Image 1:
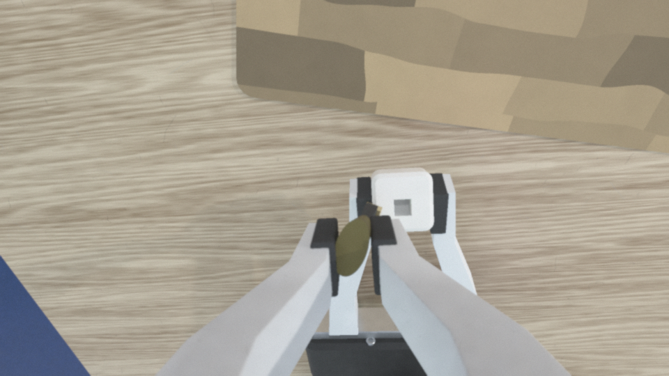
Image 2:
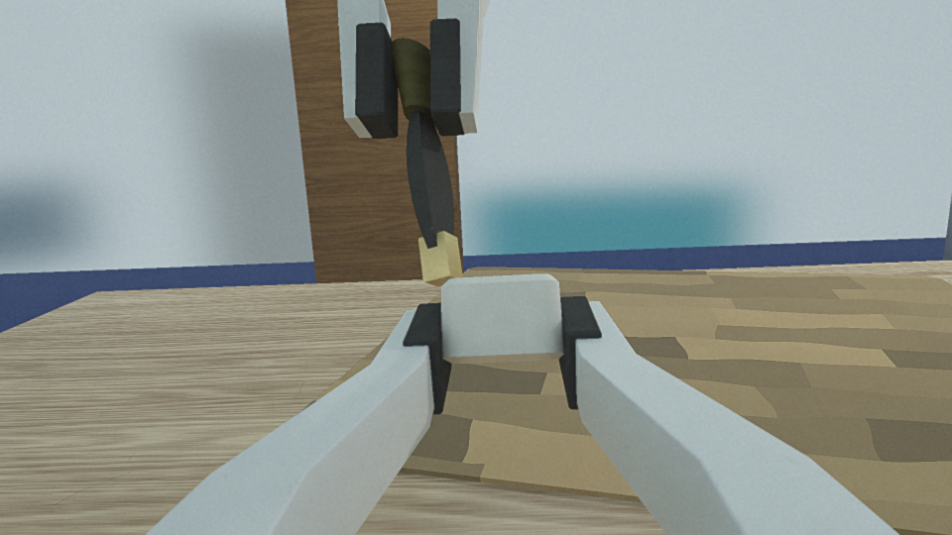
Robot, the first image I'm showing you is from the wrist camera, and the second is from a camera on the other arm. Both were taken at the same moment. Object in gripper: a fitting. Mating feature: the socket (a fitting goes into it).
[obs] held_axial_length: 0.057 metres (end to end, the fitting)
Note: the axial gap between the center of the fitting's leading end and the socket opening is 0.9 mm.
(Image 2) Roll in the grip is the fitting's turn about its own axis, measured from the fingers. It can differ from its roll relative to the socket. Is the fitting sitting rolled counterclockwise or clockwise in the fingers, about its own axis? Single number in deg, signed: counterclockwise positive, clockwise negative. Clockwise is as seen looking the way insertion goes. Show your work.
Across its tip, its midline runs from [430, 284] to [456, 278]
Square in the fingers, that would run from [429, 283] to [458, 279]
So it's rolled about 21° clockwise
Final answer: -21
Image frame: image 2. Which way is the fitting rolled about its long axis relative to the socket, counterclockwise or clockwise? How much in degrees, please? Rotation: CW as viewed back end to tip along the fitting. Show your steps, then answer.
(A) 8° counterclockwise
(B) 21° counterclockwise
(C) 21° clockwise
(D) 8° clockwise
Across its tip, its midline runs from [430, 284] to [456, 278]
Matched to the socket, that would run from [429, 283] to [458, 279]
So it's rolled about 21° clockwise
Final answer: C
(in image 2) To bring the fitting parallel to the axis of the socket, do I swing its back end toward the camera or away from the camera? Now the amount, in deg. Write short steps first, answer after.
Tip at [443, 281]
50 mm back along its center line: [417, 81]
If it were straight, that would be at [438, 73]
The difference has a component of 6.1 px away from the camera
At about 2.2 px/mm, that's 6.1 / 2.2 = 2.8 mm
Its back end leans asin(2.8 / 50) = 3° that way, so its tip points toward the camera
Final answer: Toward, 3°
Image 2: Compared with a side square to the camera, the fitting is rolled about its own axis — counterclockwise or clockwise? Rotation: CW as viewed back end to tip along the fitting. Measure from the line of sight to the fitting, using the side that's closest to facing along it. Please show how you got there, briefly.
Across its tip, its midline runs from [430, 284] to [456, 278]
Square to the camera, that would run from [428, 283] to [458, 279]
So it's rolled about 26° clockwise
Final answer: Clockwise
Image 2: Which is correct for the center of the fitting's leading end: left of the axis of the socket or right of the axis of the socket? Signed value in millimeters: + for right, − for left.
-12.1
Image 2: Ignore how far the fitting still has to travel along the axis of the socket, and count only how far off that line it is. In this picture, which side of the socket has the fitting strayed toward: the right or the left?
It has strayed toward the left.
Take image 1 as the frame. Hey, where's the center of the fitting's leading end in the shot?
[372, 211]
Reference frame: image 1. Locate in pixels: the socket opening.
[402, 207]
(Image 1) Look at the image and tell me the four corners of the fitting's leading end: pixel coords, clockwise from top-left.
[367, 201], [382, 207], [377, 221], [362, 216]
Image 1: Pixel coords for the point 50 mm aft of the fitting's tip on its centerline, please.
[354, 242]
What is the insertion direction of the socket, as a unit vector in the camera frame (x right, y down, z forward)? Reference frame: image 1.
[0.09, -0.15, 0.98]
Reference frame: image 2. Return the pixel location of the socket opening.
[499, 283]
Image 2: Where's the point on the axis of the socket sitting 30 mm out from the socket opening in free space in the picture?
[493, 154]
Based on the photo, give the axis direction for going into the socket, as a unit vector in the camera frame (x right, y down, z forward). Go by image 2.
[0.03, 0.97, -0.22]
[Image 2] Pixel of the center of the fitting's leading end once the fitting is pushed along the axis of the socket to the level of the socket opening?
[443, 285]
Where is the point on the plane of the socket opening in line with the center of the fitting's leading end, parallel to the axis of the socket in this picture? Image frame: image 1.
[372, 211]
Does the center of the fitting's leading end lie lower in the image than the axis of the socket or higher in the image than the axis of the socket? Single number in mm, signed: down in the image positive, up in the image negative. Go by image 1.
1.7
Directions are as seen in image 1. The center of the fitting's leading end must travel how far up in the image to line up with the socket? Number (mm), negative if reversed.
1.7
